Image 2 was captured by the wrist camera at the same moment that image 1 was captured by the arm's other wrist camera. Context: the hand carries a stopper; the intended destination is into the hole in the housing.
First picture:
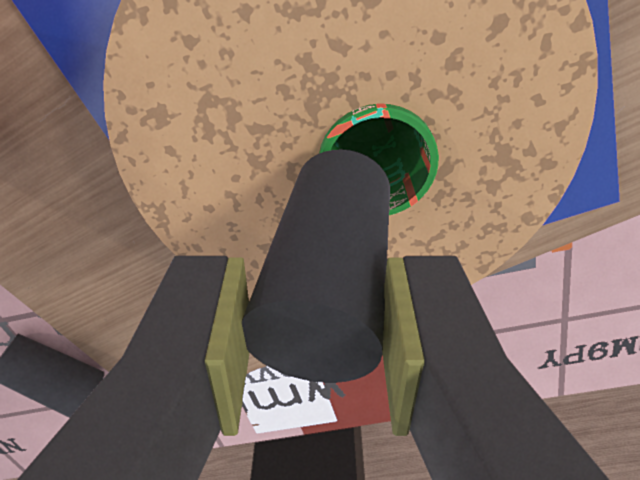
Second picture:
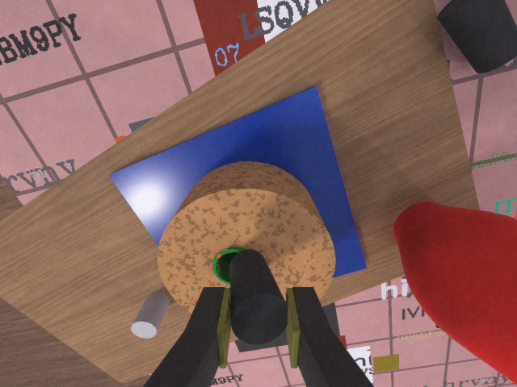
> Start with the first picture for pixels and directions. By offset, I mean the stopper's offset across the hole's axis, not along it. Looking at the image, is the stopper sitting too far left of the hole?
Yes
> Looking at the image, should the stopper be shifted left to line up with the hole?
No
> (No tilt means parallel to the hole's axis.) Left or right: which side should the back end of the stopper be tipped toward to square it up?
Right
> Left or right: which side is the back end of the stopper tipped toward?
Left
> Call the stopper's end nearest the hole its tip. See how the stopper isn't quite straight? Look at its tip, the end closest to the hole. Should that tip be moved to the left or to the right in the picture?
Left
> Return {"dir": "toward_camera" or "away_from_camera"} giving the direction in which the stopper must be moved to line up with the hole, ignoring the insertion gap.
{"dir": "toward_camera"}
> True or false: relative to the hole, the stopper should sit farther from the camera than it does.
False
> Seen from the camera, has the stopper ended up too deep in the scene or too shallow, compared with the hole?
Too deep
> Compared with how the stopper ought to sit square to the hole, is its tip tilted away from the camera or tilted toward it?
Toward it
